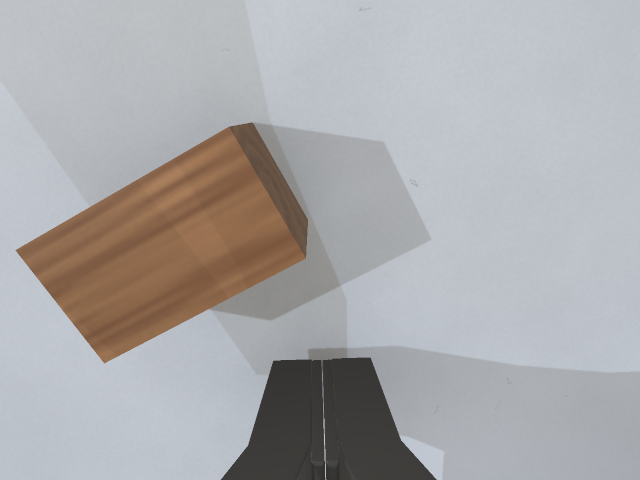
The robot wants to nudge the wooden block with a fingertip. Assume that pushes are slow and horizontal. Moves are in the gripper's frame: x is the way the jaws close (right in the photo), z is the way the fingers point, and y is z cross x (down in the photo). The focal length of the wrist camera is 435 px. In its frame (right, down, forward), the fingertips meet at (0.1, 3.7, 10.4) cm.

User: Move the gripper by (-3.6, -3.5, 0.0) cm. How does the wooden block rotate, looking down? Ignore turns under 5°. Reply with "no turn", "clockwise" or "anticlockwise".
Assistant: clockwise
